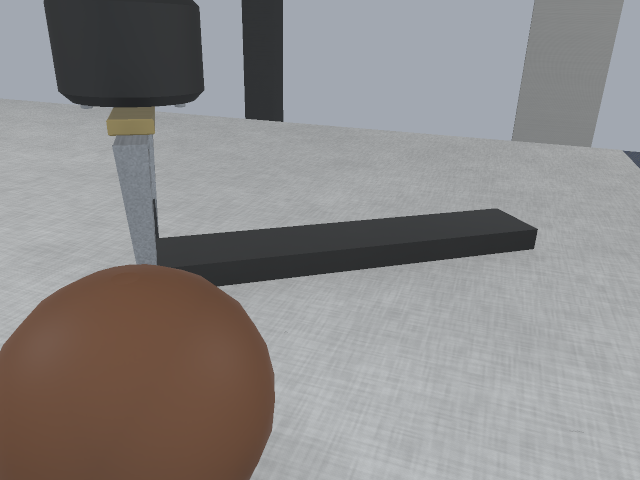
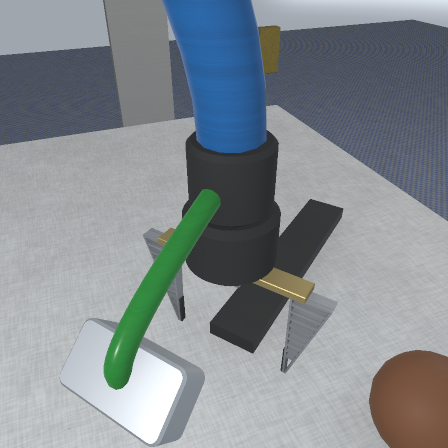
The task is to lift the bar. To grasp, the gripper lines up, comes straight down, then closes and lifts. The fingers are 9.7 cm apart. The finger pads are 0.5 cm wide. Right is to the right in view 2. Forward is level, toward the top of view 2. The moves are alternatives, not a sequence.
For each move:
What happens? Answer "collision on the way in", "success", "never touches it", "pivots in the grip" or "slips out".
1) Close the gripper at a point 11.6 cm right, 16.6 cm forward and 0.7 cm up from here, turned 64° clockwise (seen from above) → slips out
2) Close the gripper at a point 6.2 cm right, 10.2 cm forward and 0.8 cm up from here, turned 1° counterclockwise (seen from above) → success
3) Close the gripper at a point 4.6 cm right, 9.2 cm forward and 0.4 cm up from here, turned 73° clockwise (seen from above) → collision on the way in
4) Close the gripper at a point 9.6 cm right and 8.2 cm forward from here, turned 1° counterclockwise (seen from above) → collision on the way in
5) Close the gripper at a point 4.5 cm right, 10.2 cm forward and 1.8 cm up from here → never touches it
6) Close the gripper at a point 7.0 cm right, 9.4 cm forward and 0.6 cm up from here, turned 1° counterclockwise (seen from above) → success
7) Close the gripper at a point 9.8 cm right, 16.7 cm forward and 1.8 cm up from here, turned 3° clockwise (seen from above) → never touches it
